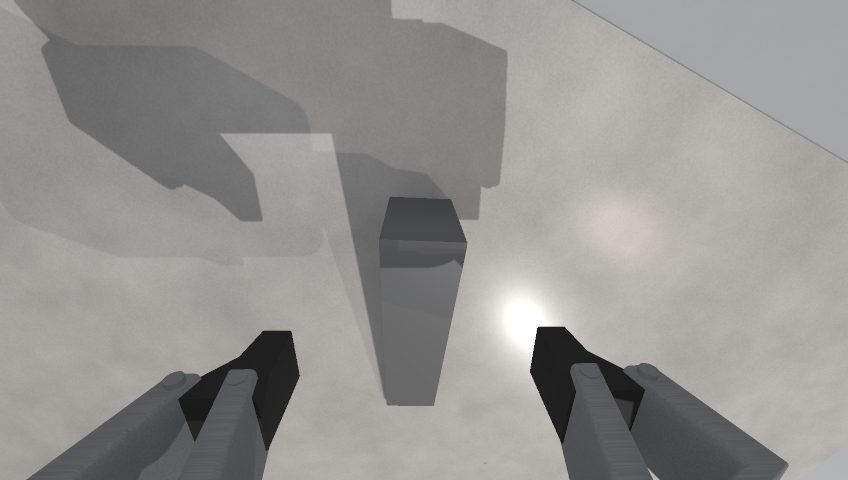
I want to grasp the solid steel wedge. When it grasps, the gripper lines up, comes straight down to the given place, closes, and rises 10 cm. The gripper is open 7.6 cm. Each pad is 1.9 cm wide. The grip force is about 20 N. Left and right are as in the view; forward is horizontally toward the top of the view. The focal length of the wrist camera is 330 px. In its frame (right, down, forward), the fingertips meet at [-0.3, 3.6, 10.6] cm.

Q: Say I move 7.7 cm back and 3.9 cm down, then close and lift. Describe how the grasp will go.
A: The fingers miss it, and close on air.

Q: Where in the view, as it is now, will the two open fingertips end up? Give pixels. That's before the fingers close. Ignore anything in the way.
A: [342, 418] and [488, 415]

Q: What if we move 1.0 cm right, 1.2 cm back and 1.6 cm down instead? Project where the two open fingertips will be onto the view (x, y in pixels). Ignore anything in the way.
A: [342, 349] and [540, 345]

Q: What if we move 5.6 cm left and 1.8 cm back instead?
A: [135, 399] and [364, 394]
